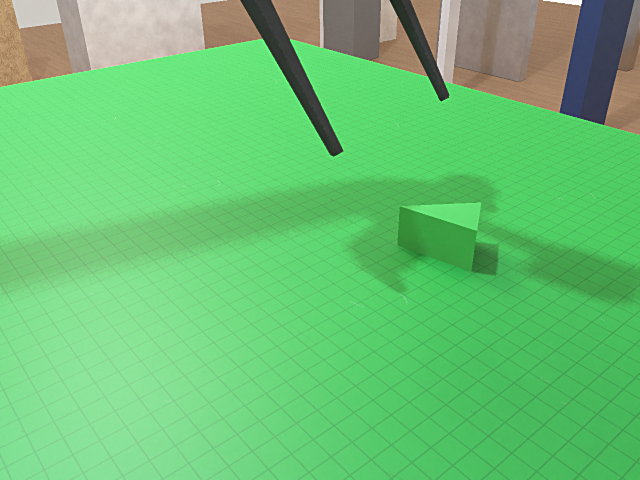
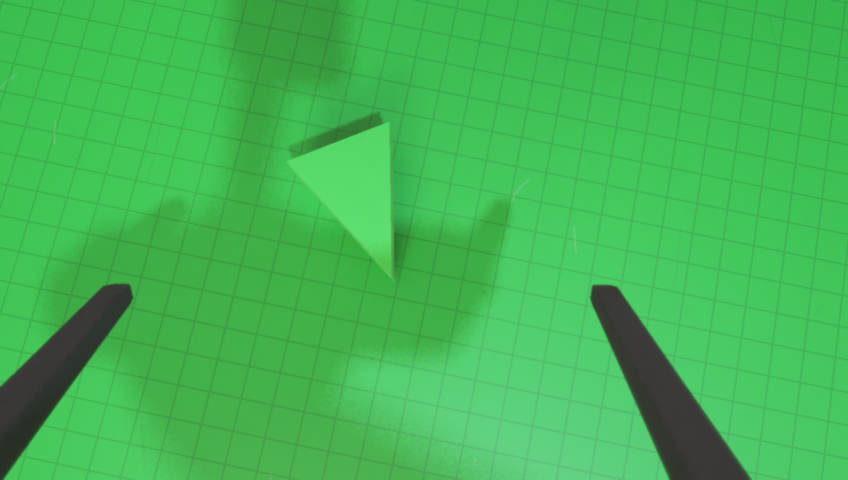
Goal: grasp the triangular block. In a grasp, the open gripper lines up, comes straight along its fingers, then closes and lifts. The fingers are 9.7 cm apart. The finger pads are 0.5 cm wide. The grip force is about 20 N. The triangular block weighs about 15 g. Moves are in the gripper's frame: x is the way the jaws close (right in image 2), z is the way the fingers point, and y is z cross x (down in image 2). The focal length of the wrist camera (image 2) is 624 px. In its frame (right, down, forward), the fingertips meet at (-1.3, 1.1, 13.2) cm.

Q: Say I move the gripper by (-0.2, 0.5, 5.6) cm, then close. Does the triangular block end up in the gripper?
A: Yes.

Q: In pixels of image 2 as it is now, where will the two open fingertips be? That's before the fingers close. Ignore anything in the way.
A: (206, 207) and (535, 208)

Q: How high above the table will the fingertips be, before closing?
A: 2.0 cm

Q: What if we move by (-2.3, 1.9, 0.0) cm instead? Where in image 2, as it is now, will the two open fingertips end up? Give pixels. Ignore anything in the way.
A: (45, 362) and (477, 362)
